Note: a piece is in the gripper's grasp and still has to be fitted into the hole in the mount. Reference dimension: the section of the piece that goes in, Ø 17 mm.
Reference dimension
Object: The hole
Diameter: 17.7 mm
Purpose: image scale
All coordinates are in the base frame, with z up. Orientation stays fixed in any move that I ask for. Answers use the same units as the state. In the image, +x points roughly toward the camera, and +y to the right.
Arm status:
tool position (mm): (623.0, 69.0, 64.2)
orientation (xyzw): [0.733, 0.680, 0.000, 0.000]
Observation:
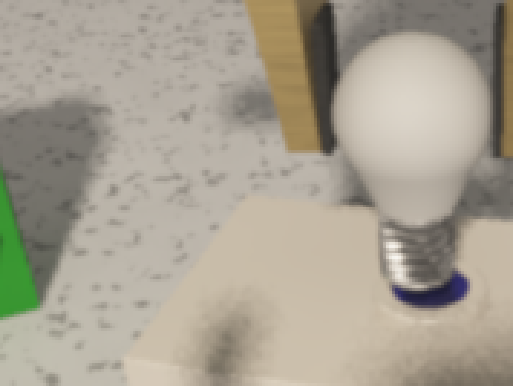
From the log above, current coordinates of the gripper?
(623.0, 69.0, 64.2)

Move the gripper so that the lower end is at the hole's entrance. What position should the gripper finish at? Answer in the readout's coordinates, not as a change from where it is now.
(619.7, 71.4, 57.1)

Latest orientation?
[0.733, 0.680, 0.000, 0.000]

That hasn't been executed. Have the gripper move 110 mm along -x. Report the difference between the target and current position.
(-110.0, 0.0, 0.0)
